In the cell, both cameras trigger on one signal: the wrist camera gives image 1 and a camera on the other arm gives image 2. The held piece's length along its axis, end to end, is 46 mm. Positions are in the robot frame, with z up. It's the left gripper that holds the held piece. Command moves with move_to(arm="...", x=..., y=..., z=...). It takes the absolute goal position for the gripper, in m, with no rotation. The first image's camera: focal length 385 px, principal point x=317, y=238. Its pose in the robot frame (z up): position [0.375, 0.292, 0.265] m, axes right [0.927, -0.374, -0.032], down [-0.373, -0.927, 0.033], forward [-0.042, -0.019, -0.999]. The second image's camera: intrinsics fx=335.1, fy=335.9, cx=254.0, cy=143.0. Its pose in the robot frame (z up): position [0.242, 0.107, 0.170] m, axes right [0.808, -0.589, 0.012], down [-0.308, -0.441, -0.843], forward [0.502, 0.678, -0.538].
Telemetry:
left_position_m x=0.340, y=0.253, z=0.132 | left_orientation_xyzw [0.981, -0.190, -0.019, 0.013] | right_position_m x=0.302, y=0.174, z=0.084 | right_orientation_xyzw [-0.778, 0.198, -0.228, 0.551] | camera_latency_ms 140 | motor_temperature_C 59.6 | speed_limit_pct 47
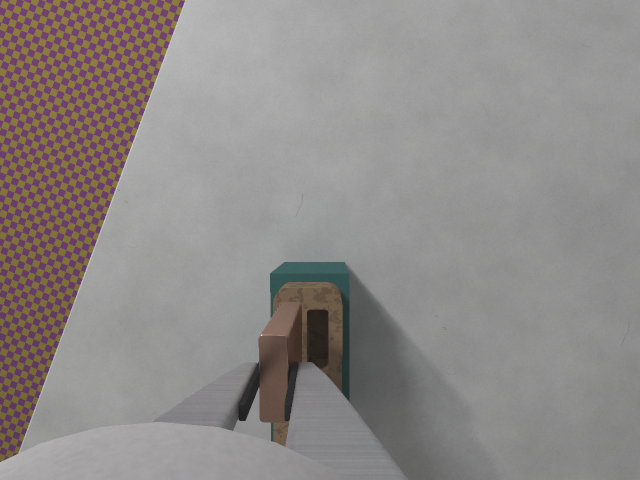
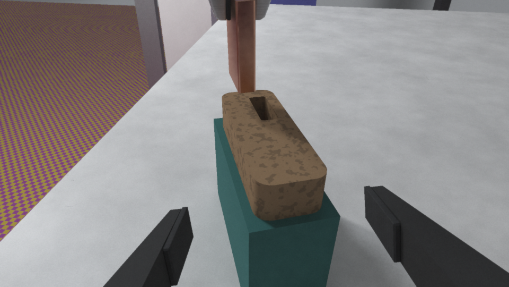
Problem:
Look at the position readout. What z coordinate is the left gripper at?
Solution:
0.132
